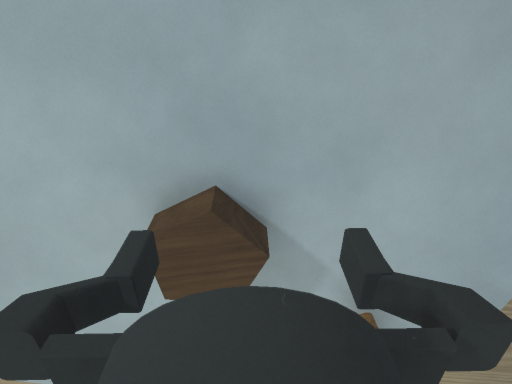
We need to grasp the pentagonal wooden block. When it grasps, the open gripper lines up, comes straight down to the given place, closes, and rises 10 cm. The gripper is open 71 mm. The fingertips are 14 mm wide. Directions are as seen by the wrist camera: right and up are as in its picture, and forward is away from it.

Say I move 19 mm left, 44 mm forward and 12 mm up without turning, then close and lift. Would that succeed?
No.

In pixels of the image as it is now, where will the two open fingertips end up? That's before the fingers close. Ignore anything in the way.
(148, 208) and (283, 207)

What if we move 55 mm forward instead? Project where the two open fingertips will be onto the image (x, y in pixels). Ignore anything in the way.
(188, 229) and (314, 228)

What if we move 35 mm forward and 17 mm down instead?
(180, 269) and (321, 267)

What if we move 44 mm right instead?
(271, 247) and (454, 245)

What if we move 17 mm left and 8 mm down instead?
(113, 268) and (298, 266)

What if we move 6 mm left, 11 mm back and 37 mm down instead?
(130, 359) and (334, 355)

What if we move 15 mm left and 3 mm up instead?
(117, 240) and (302, 238)

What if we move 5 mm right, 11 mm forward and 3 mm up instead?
(177, 235) and (345, 233)
